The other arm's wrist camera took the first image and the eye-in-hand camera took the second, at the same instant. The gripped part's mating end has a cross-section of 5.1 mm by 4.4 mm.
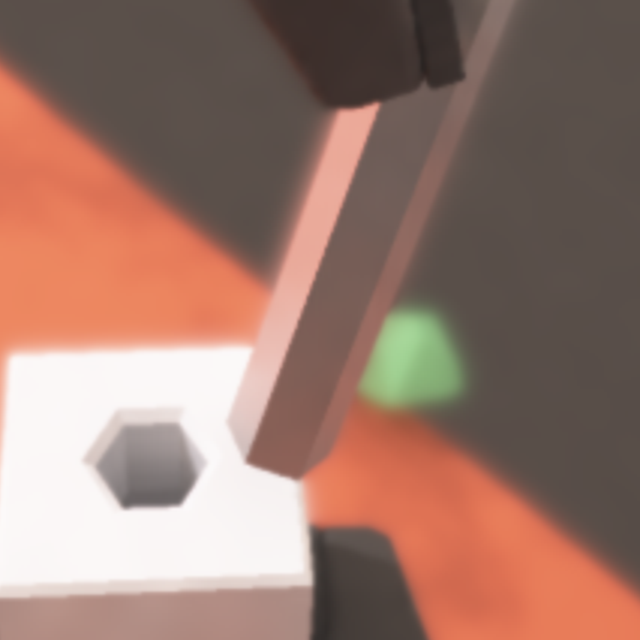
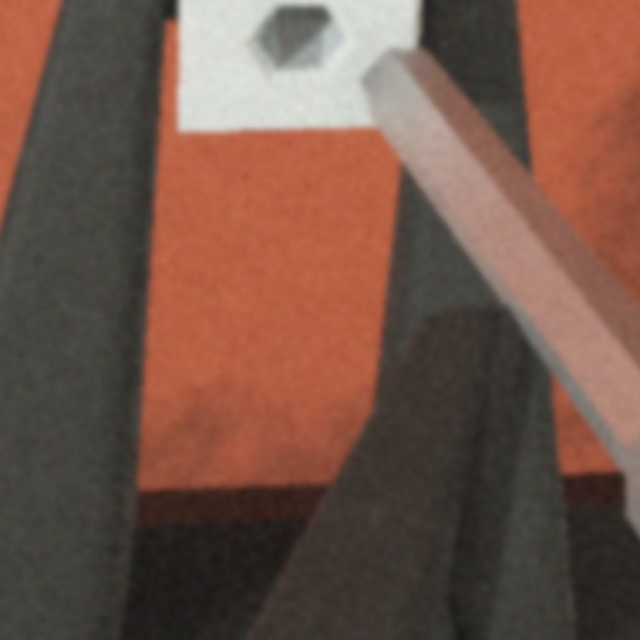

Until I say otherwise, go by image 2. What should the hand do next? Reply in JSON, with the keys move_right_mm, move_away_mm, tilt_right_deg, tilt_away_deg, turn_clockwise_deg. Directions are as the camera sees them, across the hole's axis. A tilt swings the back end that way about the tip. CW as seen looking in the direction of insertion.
{"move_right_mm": -5.7, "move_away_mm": -1.5, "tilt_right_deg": -16, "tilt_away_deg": 9, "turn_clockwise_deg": -13}
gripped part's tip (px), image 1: (276, 444)
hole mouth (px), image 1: (151, 457)
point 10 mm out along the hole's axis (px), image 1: (145, 317)
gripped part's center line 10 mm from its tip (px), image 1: (341, 274)
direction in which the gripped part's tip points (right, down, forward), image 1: [-0.27, 0.85, 0.44]
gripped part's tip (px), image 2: (396, 80)
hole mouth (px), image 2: (300, 43)
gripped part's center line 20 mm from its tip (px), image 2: (517, 238)
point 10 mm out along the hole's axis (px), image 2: (297, 144)
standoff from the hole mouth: 2 mm
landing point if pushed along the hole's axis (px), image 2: (395, 57)
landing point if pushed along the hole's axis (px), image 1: (275, 475)
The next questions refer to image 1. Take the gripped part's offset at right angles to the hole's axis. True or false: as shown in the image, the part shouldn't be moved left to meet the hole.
False
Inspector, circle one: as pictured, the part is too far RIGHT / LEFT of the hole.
Right
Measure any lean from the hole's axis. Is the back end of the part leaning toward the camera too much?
No
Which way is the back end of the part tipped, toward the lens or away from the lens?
Away from the lens
